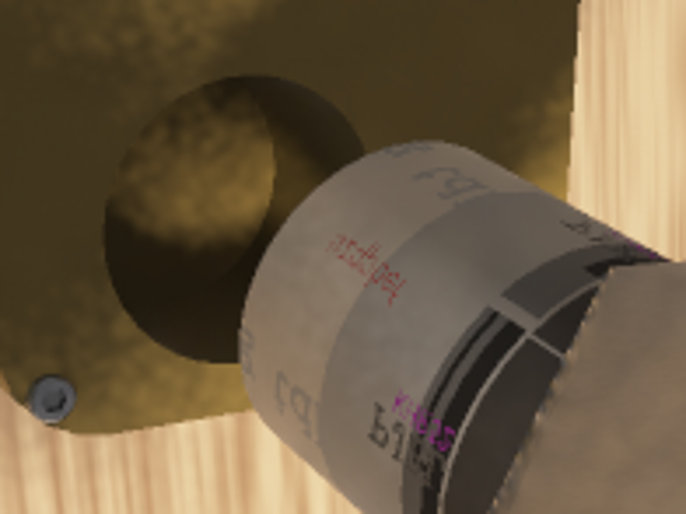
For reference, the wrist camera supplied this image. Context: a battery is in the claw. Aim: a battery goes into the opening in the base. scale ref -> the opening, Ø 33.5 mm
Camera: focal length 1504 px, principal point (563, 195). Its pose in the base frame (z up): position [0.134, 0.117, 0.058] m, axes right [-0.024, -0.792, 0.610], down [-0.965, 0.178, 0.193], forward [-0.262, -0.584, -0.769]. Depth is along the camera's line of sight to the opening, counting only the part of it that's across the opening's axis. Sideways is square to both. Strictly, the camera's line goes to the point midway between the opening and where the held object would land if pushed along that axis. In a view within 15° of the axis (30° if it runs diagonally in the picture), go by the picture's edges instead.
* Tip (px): (391, 302)
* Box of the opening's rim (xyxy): [104, 75, 374, 363]
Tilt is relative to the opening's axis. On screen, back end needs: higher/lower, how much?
Higher, 7°
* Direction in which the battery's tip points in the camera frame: [-0.64, -0.35, 0.69]
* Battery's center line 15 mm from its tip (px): (486, 369)
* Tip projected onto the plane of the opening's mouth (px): (238, 229)
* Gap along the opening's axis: 33.0 mm
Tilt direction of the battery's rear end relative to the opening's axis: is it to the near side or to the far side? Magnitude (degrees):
8 degrees to the far side
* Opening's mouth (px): (247, 221)
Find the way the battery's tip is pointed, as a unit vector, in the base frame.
[0.17, 0.04, -0.98]
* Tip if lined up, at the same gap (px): (401, 292)
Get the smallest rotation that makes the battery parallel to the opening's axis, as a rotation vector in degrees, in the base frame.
[-2, 10, 0]
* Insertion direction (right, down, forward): [-0.61, -0.19, 0.77]
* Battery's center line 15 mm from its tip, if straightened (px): (480, 344)
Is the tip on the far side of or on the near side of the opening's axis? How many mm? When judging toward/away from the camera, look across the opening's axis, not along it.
0.5 mm to the near side
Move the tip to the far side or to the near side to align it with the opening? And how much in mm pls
0.5 mm to the far side
